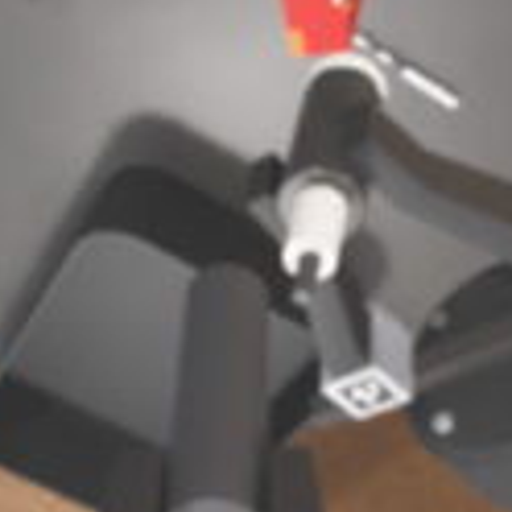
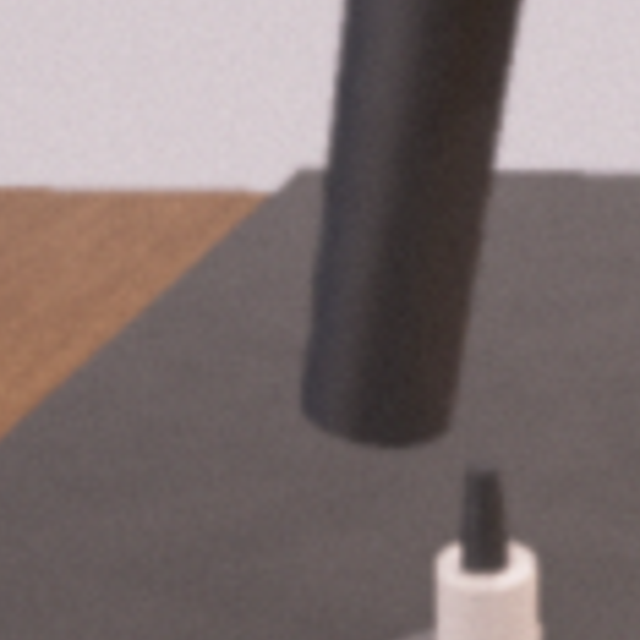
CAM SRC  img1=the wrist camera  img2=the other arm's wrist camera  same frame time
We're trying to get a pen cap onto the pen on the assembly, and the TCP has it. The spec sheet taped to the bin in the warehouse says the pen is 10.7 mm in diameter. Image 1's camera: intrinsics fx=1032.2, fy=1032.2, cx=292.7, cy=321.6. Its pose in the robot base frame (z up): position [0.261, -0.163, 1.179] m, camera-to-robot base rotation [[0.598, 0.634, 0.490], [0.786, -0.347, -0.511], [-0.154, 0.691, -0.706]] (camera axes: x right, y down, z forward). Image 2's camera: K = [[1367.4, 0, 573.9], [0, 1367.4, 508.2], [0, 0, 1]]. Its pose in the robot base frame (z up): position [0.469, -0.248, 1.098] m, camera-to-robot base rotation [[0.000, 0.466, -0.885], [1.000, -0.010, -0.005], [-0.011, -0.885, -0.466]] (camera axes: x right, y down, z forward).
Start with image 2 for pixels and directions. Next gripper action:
Tilt the pen cap's rear end 11 degrees left and 2 degrees to the far side, pivoting on its leading end. Move the pen cap 10.0 mm right and 9.5 mm to the near side. Then guide it straight on.
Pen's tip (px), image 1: (301, 297)
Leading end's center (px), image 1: (226, 297)
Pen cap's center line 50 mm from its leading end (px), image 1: (215, 501)
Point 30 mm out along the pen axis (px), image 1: (276, 420)
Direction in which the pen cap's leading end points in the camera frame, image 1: [-0.02, -0.62, 0.79]
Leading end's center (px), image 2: (376, 413)
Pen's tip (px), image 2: (481, 465)
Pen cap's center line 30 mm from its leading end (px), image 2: (418, 113)
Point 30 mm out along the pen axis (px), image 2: (470, 147)
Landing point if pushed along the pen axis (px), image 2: (377, 429)
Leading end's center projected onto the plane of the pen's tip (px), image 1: (228, 290)
